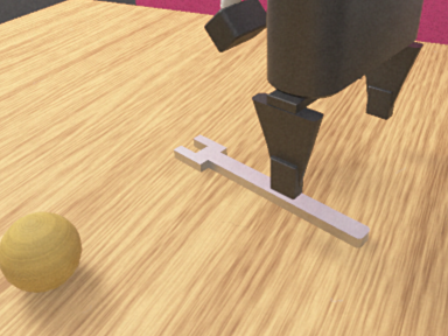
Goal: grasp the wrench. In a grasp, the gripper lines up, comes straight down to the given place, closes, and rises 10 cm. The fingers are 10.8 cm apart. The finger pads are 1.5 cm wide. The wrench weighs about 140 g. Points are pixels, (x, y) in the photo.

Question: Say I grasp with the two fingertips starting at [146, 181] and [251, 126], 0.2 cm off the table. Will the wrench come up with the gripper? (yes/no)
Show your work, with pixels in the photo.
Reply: Way in: clear.
The fingers overlap it by 0.5 cm from their tips.
Width at the pads: 2.8 cm
Once gripped, the pads press on it head-on.
Weight: about 140 g
Center of mass: [255, 181], 5.6 cm horizontally from the middle of where it's gripped
The pads can hold that.
Answer: yes
